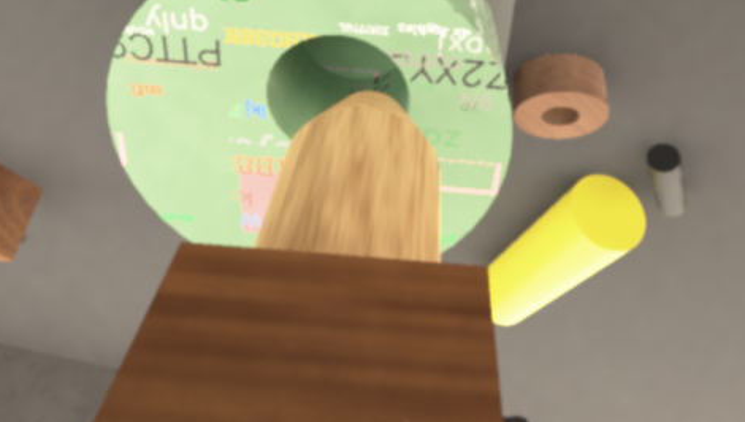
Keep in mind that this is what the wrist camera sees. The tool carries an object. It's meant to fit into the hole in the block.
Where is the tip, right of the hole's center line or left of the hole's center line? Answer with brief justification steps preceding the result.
Tip at (370, 120), hole at (337, 99)
Gap along the axis ≈ 6.5 mm
Pushed straight in, it lands at (373, 102)
Its miss has a component of 35.5 px right
Scale that way ≈ 5.11 px/mm
Offset = 35.5 / 5.11 = 6.9 mm
Answer: right
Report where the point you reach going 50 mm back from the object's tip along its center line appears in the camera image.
(331, 359)
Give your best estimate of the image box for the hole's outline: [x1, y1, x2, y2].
[266, 34, 409, 157]
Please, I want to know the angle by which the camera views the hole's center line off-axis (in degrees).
33°
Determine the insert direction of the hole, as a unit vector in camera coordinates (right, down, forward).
[0.04, -0.46, 0.89]
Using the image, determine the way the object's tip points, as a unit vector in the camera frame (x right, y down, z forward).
[0.04, -0.46, 0.89]
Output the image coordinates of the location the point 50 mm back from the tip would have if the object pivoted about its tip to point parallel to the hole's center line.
(331, 359)
